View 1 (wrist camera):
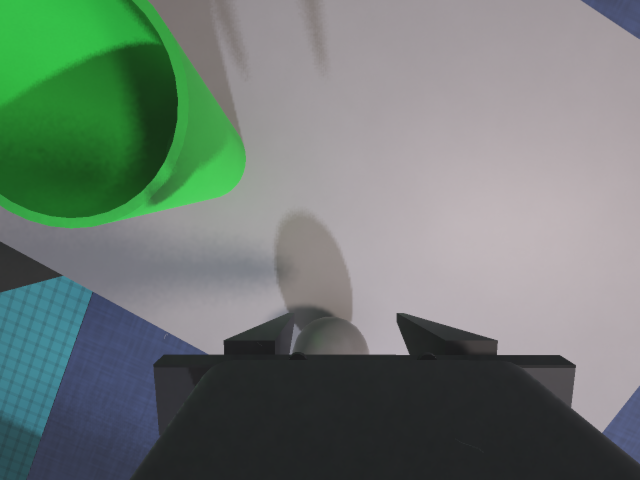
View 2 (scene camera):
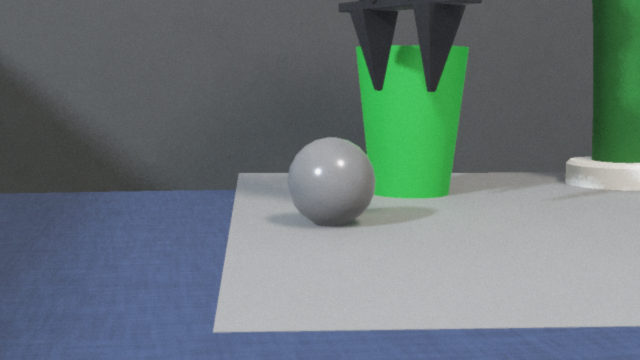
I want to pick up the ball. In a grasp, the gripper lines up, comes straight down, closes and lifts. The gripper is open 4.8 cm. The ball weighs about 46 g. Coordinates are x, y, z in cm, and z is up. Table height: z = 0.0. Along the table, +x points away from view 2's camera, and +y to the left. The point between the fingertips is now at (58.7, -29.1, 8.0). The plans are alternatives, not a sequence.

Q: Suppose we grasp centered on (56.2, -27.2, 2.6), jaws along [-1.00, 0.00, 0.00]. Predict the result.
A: A finger catches its edge, and pushes it aside.

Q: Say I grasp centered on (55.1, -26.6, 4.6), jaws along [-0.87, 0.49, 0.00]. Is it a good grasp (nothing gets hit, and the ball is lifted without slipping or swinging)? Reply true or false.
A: false
